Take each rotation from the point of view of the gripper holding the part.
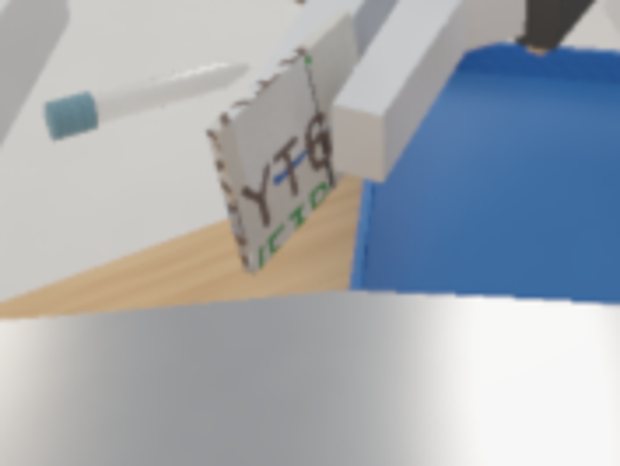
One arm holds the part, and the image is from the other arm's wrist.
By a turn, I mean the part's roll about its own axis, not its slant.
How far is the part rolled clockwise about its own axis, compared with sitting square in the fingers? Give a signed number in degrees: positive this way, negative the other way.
+9
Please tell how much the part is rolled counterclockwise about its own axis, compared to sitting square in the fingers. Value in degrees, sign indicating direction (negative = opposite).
-9
